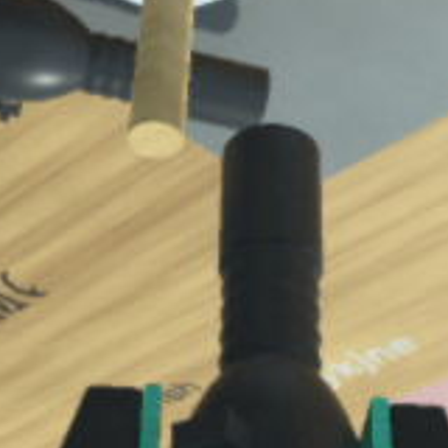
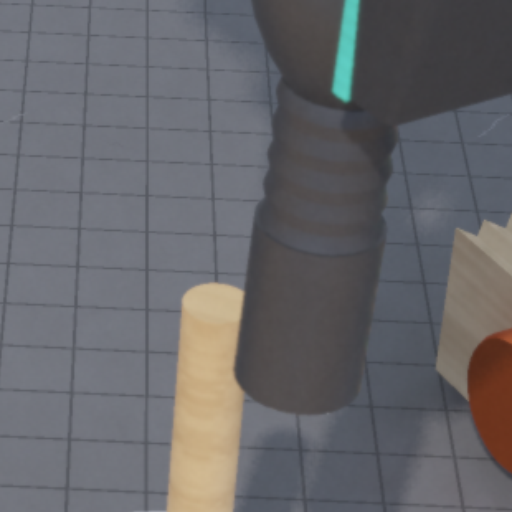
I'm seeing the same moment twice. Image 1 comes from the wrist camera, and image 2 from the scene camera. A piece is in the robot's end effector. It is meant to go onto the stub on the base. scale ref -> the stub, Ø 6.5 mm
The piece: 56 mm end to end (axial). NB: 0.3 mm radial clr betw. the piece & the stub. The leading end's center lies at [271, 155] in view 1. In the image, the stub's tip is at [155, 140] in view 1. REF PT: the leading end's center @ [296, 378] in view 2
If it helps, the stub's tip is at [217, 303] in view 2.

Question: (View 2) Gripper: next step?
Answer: Tilt the piece's rear end 2° left, pivoting on its leading end. Shift the piece 7.8 mm left and 11.1 mm away from the camera. Then guide it straight on.
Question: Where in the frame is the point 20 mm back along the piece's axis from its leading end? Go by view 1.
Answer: [270, 295]
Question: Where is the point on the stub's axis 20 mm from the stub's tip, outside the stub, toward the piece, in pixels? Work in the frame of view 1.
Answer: [142, 284]
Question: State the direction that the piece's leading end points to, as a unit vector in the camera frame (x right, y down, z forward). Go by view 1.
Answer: [0.03, -0.79, 0.62]
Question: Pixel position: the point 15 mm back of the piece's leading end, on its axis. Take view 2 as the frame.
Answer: [318, 237]
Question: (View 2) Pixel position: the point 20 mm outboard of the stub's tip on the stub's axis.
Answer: [232, 119]
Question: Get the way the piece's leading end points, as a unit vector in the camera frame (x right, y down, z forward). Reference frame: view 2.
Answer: [-0.08, 0.87, 0.49]
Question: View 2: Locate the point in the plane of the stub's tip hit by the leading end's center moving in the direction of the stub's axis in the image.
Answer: [296, 382]
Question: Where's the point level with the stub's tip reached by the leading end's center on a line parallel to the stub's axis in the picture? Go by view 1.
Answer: [271, 153]
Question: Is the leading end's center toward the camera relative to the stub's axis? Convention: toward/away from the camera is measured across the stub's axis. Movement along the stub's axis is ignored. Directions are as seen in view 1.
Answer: No
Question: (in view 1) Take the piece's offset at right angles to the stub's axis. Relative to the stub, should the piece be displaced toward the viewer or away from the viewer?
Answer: Toward the viewer
